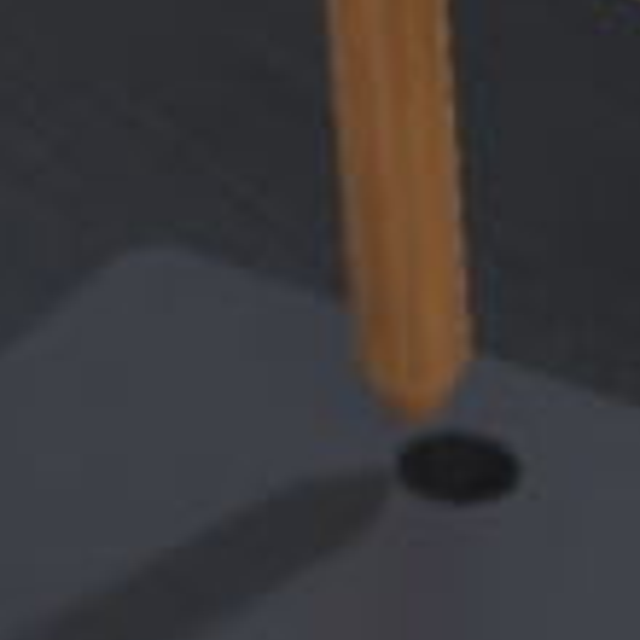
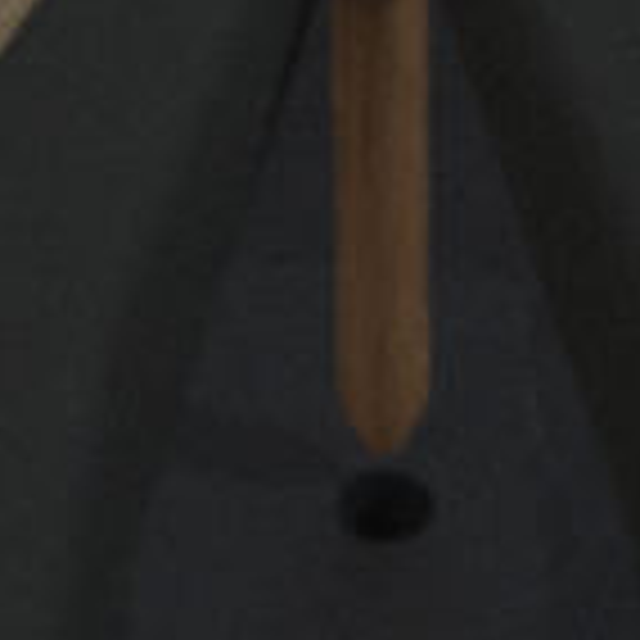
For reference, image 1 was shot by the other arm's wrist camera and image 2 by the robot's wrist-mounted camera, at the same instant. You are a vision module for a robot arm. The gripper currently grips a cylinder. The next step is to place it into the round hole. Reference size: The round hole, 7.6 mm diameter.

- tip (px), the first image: [416, 410]
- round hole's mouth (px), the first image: [457, 467]
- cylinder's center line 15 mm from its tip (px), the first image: [400, 193]
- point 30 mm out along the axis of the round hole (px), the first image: [480, 28]
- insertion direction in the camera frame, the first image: [-0.01, 0.90, 0.43]
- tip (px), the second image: [383, 445]
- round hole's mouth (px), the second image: [384, 505]
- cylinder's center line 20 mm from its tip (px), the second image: [381, 207]
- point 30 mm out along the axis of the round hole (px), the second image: [398, 161]
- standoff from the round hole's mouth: 3.2 mm
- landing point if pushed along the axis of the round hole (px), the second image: [382, 479]
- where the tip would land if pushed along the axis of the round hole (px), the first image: [414, 455]
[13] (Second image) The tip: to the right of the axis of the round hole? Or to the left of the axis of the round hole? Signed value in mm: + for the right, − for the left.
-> -0.3
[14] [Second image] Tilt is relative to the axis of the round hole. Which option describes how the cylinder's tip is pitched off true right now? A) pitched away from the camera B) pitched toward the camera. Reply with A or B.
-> B
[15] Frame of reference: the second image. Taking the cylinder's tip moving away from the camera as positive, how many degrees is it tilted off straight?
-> -5°
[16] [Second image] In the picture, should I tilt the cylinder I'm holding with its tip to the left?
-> Yes
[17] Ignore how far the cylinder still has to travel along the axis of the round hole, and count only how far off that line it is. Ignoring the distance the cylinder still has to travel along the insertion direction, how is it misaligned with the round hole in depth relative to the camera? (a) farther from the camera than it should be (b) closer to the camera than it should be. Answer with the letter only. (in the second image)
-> a
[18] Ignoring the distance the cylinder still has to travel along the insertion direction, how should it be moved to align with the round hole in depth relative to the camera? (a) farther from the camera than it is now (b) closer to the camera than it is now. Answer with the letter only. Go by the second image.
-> b
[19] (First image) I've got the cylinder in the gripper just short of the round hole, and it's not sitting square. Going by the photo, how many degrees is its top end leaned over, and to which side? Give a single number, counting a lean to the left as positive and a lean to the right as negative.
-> 6°
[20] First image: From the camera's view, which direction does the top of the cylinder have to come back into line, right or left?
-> Right
